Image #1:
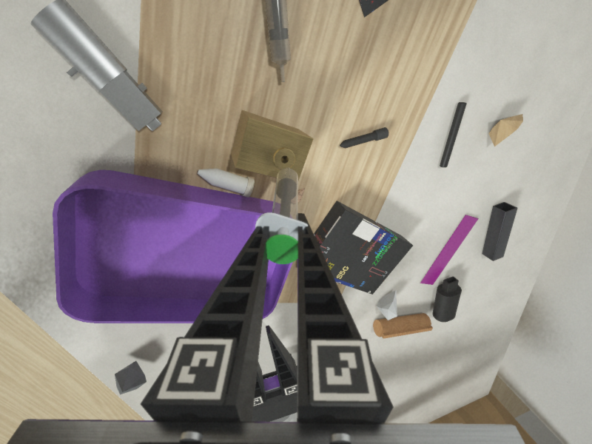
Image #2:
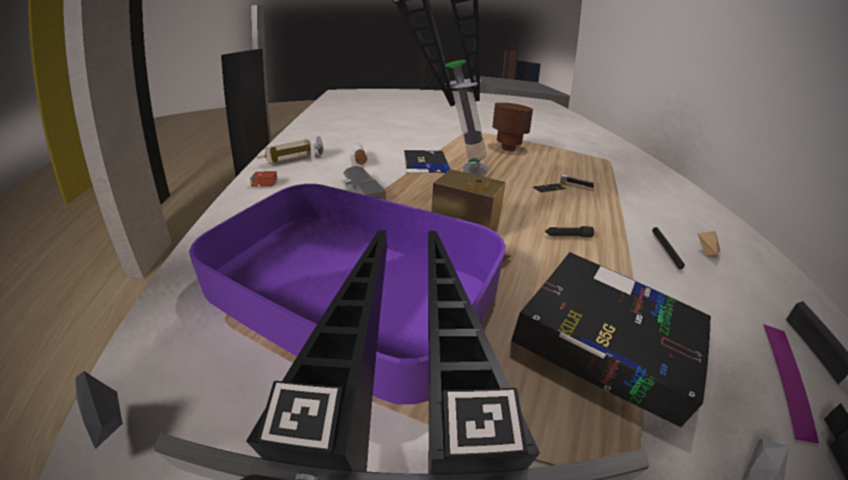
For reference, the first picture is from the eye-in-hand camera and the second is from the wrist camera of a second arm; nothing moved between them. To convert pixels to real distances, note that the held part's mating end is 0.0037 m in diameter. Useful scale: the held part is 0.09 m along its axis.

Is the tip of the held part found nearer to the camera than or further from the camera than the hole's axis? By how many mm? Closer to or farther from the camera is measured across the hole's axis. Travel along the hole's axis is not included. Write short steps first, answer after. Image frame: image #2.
Image #2: tip at (480, 172), hole at (479, 181)
Image #1: tip at (288, 168), hole at (284, 159)
Let g be the gap along the axis, d the offset away from image #2's camera, and s the offset to the right in image #2
s ≈ 0.4 mm
In image #2 it looks 7.0 mm out along the axis: 0.93 g + 0.37 d = 7.0
In image #1 it looks 6.7 mm out along the axis: 0.37 g - 0.68 d + 0.64 s = 6.7
Solving: g = 9.3 mm, d = -4.4 mm
=> 4.4 mm nearer
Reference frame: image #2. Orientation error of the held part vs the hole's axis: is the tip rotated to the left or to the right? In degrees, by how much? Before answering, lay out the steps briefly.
Tip at (480, 172)
50 mm back along its center line: (468, 114)
If it were straight, that would be at (487, 111)
The difference has a component of 18.8 px to the left
At about 1.34 px/mm, that's 18.8 / 1.34 = 14.0 mm
Its tail end leans asin(14.0 / 50) = 16° that way, so its tip points to the right
=> 16 degrees right
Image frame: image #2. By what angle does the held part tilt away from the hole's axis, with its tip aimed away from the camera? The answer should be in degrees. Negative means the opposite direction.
8
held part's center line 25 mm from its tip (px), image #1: (287, 185)
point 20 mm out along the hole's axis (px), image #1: (291, 167)
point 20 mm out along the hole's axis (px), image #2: (481, 158)
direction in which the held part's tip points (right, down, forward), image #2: [0.26, 0.77, 0.58]
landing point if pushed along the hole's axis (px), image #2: (479, 183)
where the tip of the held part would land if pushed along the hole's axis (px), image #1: (285, 165)
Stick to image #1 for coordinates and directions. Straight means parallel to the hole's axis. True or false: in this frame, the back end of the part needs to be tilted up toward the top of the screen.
True
